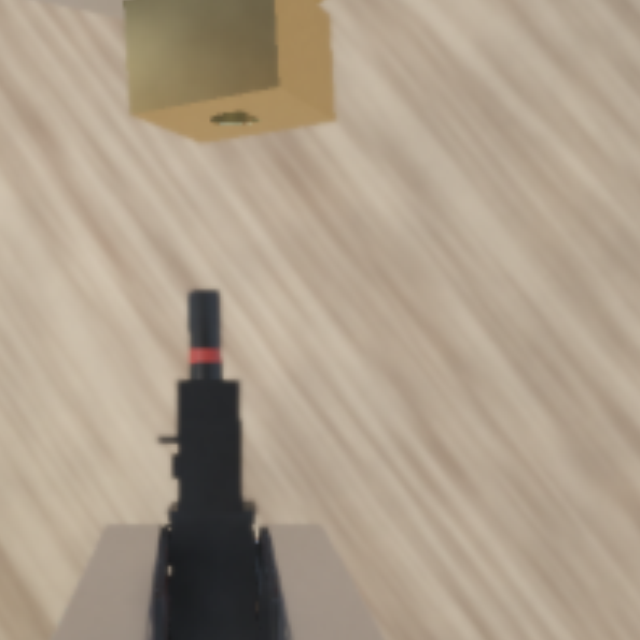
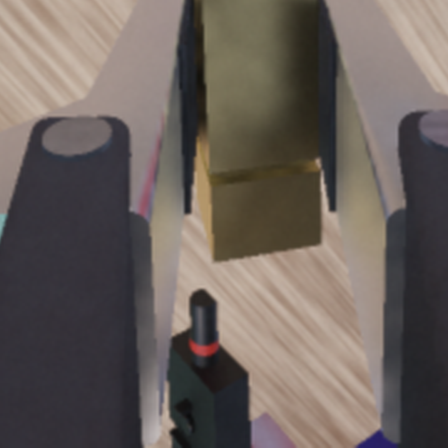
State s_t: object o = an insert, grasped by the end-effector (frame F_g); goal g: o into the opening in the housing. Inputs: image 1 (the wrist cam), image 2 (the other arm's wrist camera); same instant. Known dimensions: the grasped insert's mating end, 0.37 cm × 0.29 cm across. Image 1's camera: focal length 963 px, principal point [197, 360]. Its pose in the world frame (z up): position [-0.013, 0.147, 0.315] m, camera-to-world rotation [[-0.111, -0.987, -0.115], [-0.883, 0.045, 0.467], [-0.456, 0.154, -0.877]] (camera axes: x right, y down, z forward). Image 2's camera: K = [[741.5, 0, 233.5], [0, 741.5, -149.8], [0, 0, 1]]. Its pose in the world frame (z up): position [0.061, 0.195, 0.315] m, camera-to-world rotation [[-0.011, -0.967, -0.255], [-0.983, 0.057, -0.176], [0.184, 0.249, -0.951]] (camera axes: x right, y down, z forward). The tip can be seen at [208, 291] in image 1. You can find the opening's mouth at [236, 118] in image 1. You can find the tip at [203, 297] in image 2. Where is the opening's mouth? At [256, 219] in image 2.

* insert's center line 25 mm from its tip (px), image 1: [214, 577]
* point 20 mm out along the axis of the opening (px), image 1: [249, 367]
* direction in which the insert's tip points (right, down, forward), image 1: [-0.02, -1.00, 0.04]
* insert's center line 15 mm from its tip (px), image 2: [208, 408]
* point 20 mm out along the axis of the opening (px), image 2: [261, 371]
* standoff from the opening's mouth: 13 mm
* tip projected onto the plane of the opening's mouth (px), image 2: [199, 200]
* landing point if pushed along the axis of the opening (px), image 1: [200, 141]
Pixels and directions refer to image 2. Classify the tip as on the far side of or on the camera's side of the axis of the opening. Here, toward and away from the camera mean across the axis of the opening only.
far side
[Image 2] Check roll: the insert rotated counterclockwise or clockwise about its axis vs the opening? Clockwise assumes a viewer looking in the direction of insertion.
clockwise
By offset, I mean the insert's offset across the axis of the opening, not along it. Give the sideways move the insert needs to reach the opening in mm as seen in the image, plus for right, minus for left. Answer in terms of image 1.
+3 mm
